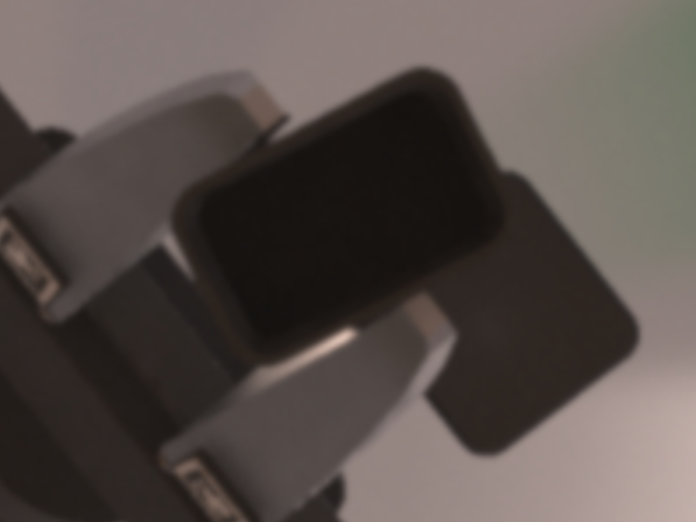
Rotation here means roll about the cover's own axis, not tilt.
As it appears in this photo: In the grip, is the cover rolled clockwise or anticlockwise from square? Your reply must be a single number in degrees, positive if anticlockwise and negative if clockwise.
-11
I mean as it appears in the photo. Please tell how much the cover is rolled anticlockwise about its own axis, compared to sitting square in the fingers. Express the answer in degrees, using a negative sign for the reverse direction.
-11
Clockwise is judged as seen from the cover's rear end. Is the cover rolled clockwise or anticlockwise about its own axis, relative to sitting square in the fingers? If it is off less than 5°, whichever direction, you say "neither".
Anticlockwise
